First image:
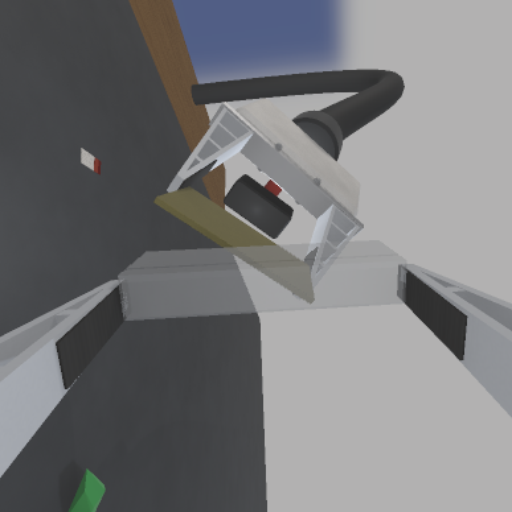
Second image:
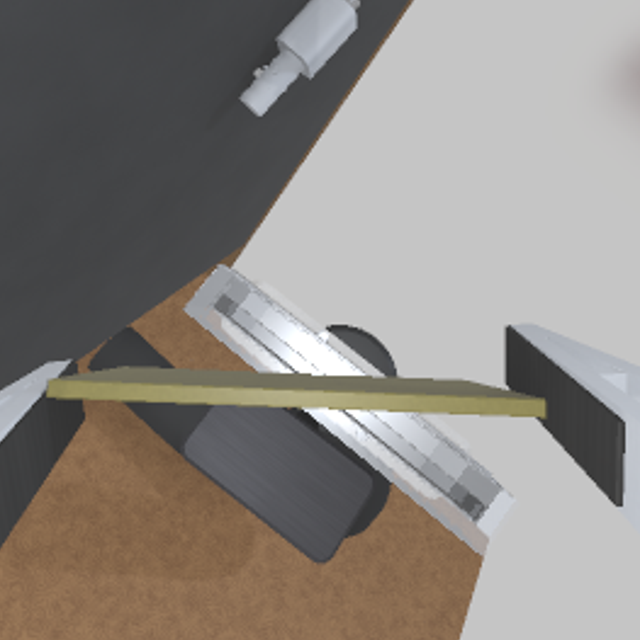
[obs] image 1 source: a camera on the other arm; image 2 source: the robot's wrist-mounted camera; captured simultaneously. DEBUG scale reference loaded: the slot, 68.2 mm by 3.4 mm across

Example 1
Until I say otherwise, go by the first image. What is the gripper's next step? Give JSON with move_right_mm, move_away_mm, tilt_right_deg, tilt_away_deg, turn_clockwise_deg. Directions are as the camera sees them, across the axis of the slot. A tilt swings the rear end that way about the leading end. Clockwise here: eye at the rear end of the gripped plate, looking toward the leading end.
{"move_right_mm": 10.6, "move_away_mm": 0.9, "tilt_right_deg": -5, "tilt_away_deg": 1, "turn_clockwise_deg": 36}
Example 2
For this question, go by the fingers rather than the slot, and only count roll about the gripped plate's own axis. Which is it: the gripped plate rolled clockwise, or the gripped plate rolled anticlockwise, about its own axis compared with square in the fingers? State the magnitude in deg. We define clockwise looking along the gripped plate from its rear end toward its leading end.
7 degrees clockwise
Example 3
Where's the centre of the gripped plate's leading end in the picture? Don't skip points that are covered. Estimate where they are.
(236, 252)
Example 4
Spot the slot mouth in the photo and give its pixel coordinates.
(265, 263)
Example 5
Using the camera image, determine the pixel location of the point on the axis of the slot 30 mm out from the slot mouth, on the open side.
(264, 241)
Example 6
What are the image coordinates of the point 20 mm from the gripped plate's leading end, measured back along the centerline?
(243, 238)
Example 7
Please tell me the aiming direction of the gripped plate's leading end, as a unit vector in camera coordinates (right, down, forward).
[-0.02, 0.21, -0.98]
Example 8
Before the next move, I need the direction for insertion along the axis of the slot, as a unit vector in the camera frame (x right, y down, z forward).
[0.07, 0.21, -0.98]
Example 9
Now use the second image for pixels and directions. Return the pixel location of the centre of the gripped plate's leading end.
(294, 379)
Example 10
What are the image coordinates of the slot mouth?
(343, 401)
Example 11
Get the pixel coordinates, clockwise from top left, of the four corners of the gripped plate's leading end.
(127, 366), (463, 379), (463, 392), (126, 379)
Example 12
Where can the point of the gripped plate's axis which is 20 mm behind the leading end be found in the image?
(295, 387)
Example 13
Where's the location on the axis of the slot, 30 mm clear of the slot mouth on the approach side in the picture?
(345, 410)
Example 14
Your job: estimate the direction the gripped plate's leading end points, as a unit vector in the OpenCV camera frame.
[0.00, 0.15, 0.99]
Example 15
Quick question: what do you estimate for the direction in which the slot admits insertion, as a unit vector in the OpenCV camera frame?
[0.07, 0.20, 0.98]
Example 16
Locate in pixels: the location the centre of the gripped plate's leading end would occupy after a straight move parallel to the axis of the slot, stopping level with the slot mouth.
(297, 379)
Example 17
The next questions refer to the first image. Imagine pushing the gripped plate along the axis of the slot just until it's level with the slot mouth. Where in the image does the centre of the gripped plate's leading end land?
(234, 258)
